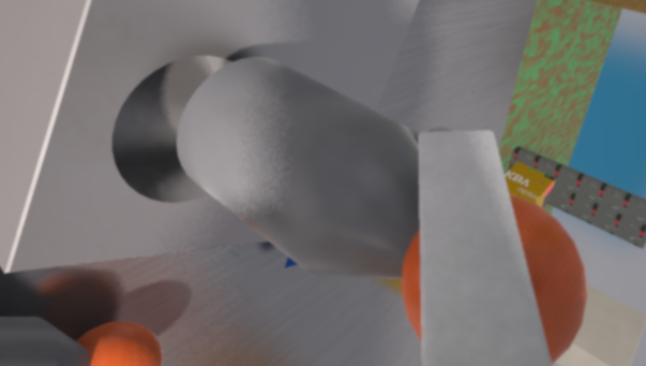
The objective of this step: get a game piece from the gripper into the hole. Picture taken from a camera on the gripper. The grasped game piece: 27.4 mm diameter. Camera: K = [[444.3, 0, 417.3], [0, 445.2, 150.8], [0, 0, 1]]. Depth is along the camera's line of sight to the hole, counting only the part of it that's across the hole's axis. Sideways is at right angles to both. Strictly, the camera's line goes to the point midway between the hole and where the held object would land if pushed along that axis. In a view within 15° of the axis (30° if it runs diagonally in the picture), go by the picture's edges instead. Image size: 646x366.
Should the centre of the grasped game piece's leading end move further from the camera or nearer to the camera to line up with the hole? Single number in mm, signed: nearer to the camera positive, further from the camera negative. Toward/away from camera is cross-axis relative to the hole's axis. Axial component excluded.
3.6
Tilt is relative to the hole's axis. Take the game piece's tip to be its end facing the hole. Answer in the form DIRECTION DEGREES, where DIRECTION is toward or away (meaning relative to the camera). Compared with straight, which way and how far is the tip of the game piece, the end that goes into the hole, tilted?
toward 2.0
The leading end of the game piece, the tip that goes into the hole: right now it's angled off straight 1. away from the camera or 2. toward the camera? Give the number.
2
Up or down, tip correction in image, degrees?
Down 1.5°
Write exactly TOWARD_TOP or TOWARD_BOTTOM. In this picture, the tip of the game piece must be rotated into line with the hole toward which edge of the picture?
TOWARD_BOTTOM
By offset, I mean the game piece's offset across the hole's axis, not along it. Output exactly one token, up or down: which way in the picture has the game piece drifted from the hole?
up
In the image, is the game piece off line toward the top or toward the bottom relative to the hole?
Toward the top
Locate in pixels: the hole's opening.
(198, 132)
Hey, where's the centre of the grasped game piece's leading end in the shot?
(246, 125)
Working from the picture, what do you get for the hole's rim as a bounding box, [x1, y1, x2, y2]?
[112, 56, 264, 202]
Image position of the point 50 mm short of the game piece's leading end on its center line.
(465, 265)
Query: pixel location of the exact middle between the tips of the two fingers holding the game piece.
(452, 214)
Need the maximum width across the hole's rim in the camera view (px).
164 px
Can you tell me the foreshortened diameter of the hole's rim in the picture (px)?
134 px
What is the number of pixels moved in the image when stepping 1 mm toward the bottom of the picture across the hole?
5.5
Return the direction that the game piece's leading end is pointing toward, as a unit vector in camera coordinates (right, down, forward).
[-0.79, -0.42, 0.45]
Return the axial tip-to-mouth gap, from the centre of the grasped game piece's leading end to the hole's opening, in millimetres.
5.3 mm
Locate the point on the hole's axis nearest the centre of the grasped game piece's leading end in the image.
(215, 142)
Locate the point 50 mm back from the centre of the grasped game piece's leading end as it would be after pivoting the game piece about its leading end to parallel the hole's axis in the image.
(468, 254)
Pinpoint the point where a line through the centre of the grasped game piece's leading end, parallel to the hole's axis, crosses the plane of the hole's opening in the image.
(230, 115)
